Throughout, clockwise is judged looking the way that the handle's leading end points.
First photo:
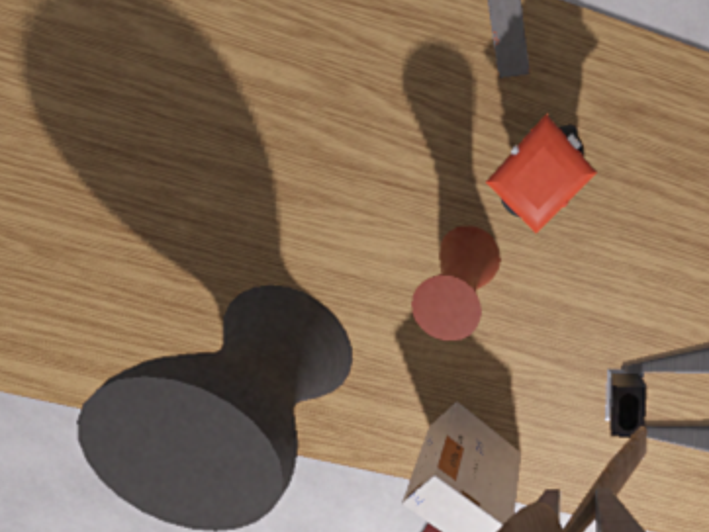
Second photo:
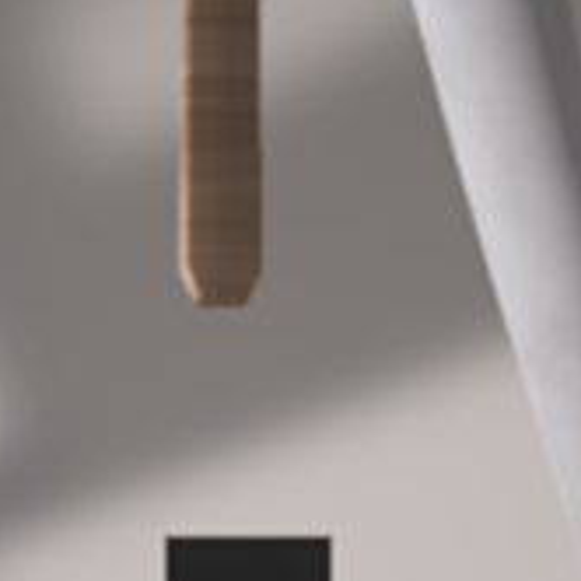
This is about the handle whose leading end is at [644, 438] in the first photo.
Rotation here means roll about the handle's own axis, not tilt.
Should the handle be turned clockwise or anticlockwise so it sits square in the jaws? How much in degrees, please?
0°
